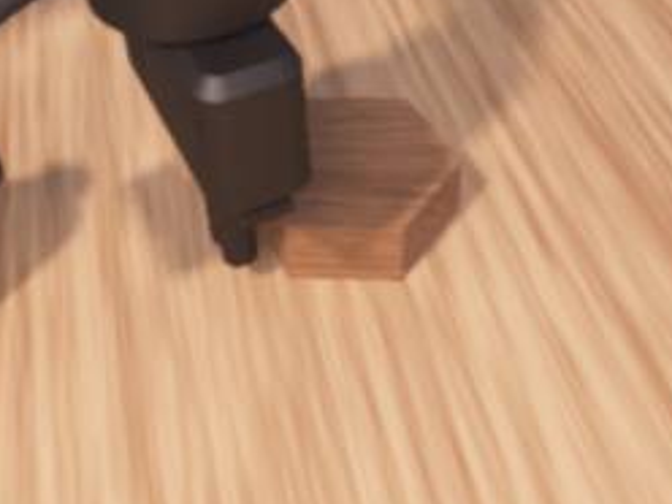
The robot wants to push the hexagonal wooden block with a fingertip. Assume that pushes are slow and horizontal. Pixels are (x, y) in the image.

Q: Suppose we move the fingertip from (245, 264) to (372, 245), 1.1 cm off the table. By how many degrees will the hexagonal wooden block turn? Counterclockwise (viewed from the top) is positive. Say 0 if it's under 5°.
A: 32
